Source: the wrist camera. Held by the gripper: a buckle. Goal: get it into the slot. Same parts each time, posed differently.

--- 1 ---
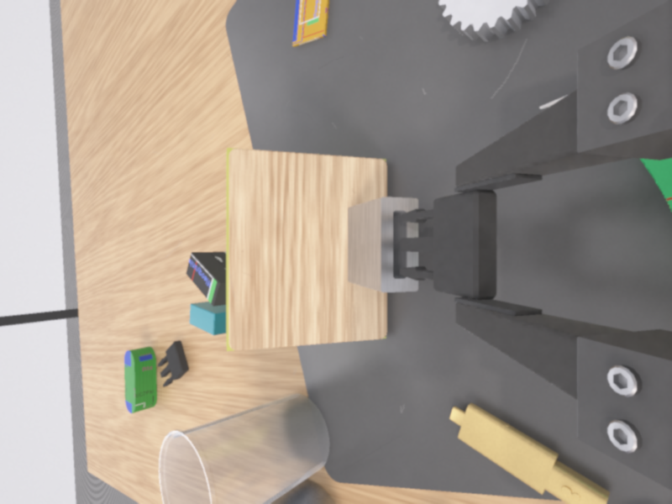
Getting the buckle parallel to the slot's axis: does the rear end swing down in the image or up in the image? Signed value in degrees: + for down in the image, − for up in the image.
0
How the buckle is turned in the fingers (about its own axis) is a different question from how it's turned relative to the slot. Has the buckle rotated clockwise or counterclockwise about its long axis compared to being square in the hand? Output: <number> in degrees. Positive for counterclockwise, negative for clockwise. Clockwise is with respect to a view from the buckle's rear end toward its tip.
0
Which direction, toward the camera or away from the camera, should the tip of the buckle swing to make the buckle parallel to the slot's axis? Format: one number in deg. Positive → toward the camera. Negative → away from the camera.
0
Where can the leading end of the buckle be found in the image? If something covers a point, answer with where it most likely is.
(405, 244)
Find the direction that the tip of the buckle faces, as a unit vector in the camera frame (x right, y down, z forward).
[-0.30, 0.00, 0.96]

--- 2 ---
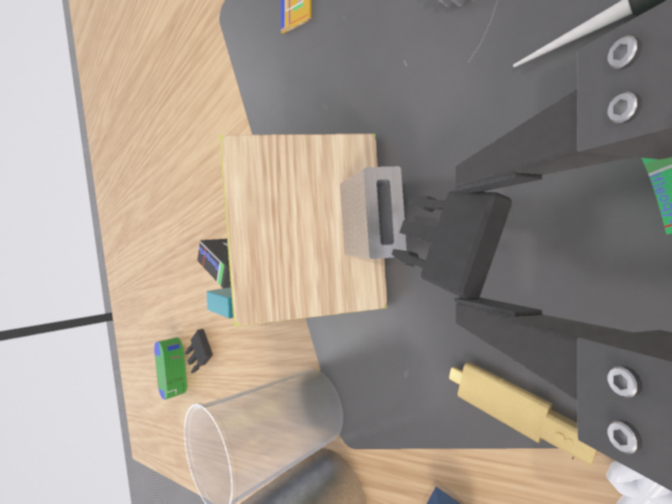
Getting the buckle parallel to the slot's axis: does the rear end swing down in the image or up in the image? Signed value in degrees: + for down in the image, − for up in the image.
-9
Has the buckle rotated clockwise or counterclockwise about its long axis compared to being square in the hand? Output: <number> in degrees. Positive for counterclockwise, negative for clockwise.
-16
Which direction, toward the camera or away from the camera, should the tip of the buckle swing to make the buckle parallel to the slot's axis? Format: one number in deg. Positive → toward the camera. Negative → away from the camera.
-2
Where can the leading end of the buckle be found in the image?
(405, 228)
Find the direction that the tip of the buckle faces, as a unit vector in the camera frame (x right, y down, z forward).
[-0.29, -0.15, 0.94]

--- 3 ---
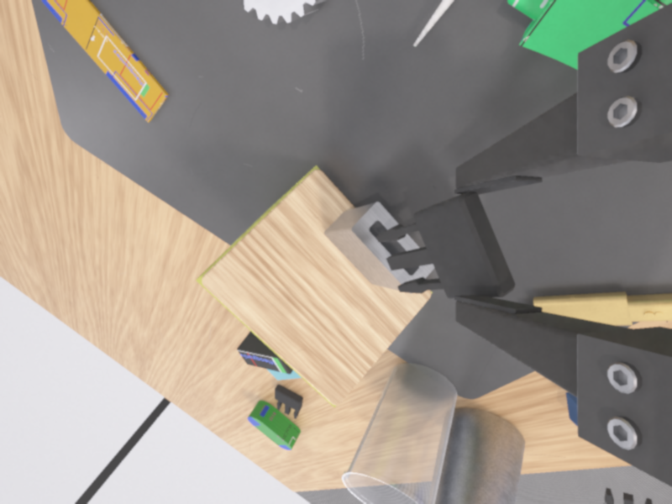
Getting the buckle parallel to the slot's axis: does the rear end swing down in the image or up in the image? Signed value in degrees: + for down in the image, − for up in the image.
9
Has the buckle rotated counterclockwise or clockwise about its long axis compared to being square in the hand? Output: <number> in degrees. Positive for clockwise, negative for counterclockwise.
-22
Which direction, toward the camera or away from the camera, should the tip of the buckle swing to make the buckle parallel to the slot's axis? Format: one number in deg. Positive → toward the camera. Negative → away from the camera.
-8
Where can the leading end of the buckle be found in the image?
(392, 262)
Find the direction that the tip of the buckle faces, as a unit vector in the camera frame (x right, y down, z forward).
[-0.43, 0.15, 0.89]
